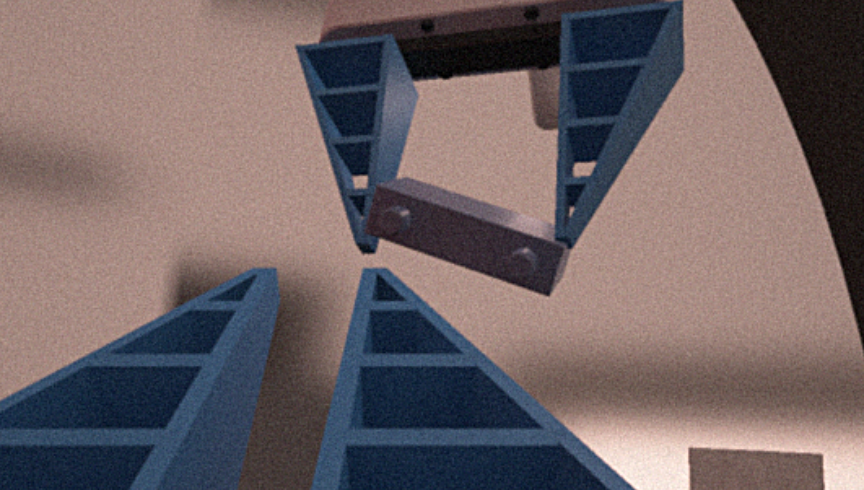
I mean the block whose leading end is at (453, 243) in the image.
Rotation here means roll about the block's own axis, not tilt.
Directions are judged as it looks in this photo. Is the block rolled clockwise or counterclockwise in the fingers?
clockwise

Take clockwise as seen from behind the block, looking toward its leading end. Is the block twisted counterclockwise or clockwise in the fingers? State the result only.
counterclockwise

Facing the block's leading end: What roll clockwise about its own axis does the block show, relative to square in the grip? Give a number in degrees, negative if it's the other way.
20.3

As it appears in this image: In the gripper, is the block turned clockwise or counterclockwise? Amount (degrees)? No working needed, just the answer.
20.3 degrees clockwise
